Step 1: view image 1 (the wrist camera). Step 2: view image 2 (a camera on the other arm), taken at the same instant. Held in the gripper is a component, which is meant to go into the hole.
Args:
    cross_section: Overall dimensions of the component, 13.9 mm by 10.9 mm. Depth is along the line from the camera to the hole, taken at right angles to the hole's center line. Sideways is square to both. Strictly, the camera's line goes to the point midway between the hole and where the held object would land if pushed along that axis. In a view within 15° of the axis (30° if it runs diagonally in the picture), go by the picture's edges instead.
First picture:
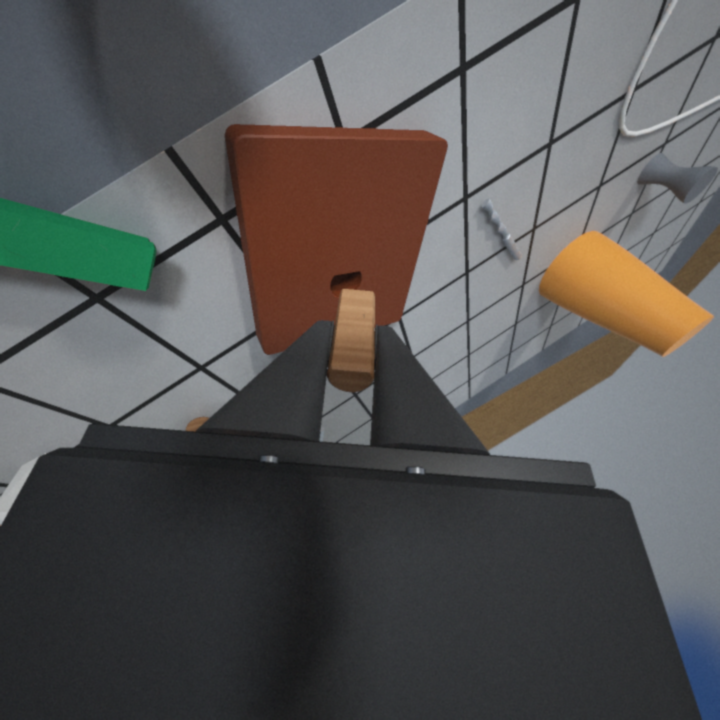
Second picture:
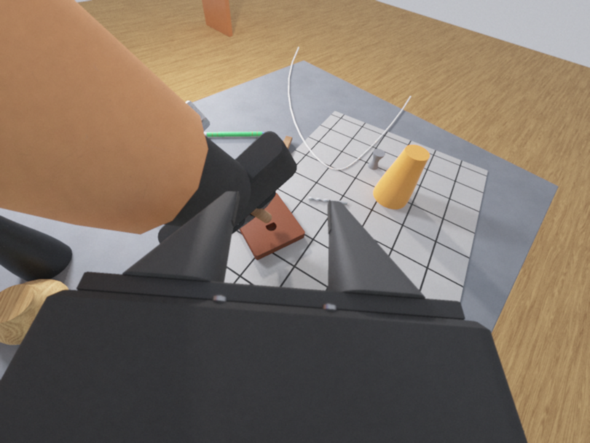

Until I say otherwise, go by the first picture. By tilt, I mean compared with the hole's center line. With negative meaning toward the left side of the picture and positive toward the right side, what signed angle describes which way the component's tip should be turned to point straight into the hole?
-22.8°
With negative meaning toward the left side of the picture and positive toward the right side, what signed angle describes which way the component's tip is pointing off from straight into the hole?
+22.8°
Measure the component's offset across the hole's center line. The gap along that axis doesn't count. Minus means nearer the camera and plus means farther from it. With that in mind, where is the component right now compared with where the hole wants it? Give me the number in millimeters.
-5.2 mm
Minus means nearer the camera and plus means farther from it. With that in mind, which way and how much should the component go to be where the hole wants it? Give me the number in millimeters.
+5.2 mm
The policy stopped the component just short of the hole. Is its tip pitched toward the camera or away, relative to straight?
Its tip is pitched away from the camera.
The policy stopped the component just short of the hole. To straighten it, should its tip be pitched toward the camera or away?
Its tip should be pitched toward the camera.
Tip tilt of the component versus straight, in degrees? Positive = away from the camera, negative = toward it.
+20.5°
